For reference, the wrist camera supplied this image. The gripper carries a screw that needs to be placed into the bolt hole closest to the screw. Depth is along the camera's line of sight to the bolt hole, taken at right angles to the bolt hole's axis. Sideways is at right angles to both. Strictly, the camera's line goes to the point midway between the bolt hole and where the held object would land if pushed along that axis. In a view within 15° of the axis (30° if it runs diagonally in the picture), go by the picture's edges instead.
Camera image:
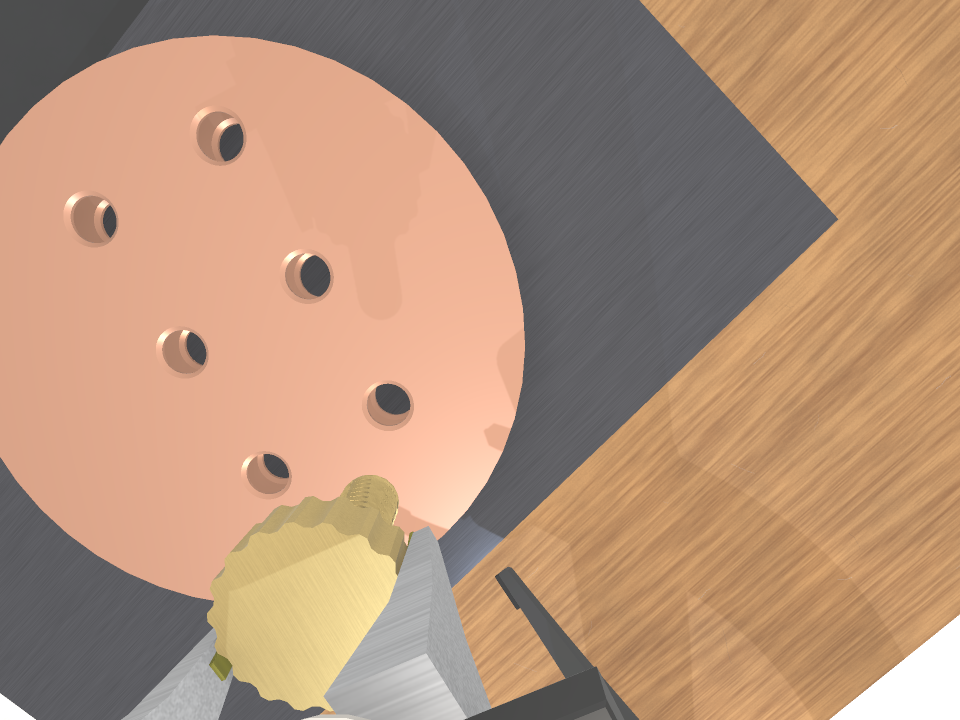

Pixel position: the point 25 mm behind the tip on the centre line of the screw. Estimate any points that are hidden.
(353, 537)

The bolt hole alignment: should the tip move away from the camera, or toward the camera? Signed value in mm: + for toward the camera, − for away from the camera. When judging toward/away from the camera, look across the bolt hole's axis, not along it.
8.4

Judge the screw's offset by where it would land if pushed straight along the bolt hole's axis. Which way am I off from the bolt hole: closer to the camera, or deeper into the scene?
Deeper into the scene.

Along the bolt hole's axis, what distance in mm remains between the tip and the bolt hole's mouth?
72.4 mm

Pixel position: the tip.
(371, 500)

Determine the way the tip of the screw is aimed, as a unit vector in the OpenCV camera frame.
[0.01, -0.17, 0.98]

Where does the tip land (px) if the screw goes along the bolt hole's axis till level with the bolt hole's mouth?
(403, 434)

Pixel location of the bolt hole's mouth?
(387, 405)

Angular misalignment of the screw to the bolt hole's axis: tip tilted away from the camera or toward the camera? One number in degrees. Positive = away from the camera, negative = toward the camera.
0

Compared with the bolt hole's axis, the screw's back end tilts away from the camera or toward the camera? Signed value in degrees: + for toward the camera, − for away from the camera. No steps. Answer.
0

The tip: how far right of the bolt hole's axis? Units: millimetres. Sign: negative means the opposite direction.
13.5

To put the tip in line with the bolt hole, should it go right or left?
Left

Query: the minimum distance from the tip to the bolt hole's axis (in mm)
15.8 mm
